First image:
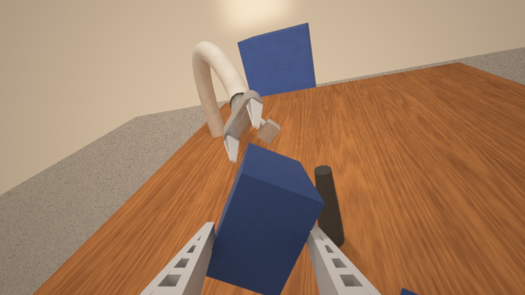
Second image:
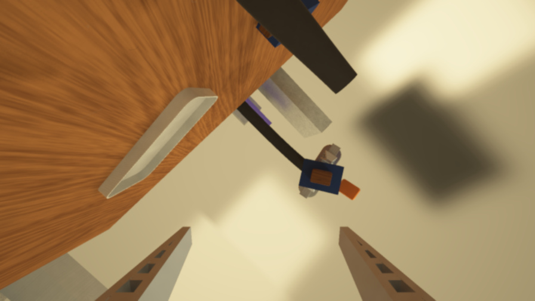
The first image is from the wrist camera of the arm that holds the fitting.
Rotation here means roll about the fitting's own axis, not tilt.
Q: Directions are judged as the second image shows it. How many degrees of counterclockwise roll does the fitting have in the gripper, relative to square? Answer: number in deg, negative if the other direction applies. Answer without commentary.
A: 21
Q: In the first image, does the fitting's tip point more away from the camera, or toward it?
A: Away
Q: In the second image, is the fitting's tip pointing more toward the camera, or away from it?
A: Toward
